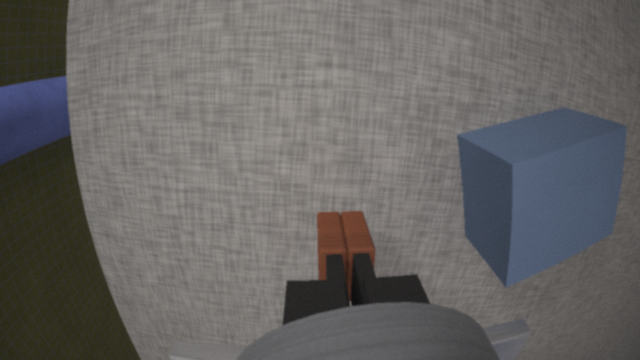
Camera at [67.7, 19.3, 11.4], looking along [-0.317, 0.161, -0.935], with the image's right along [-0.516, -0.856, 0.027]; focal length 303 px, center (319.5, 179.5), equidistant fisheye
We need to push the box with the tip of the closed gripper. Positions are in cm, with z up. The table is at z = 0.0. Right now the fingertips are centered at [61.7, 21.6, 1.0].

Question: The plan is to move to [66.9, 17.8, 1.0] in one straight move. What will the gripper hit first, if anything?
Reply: Nothing

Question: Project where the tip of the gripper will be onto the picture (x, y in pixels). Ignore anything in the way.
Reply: [361, 67]

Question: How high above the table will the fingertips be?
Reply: 1.0 cm
